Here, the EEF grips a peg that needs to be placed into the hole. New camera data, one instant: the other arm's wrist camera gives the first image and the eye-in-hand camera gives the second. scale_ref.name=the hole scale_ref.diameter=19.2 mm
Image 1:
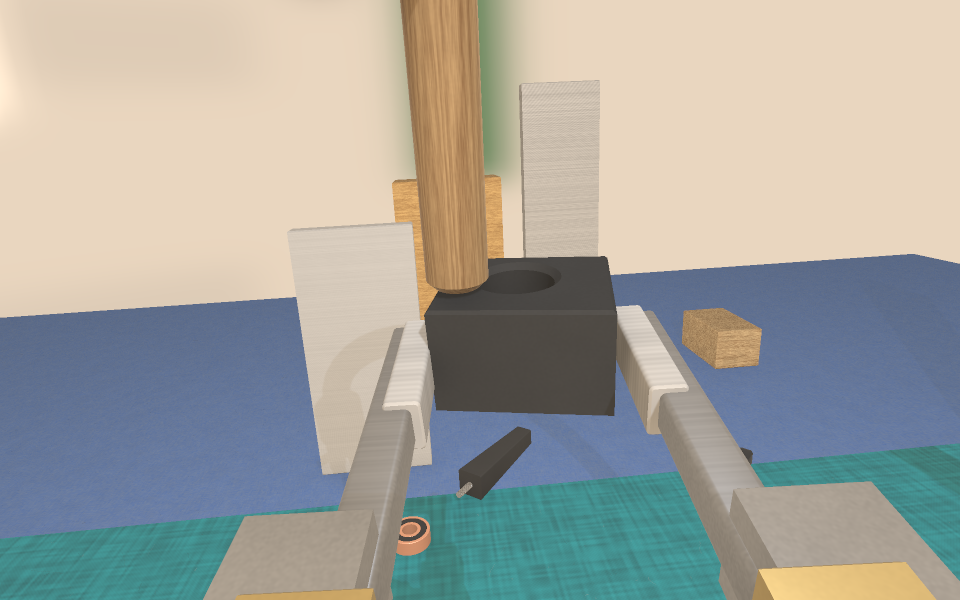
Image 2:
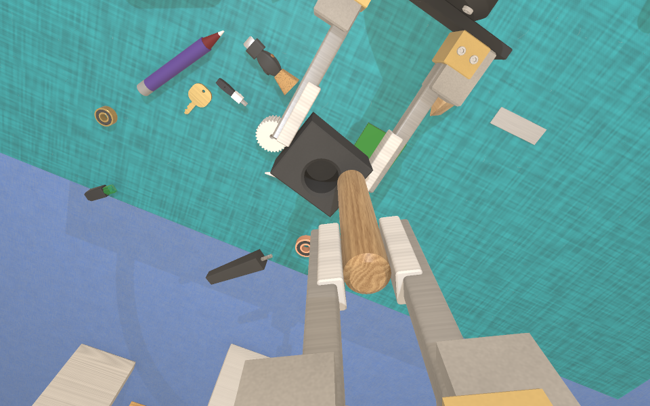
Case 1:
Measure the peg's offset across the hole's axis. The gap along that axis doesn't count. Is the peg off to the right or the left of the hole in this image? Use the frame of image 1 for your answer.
The left
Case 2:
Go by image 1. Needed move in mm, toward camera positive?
-6.5 mm
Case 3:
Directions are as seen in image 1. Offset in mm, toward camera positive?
6.5 mm
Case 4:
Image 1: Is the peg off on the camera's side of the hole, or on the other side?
the camera's side
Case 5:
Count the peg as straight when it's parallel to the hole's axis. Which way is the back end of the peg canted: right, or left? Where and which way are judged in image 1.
It's canted right.
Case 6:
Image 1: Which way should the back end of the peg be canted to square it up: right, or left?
It should be canted left.
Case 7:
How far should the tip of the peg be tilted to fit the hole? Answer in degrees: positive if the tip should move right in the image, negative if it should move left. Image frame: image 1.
+1.8°
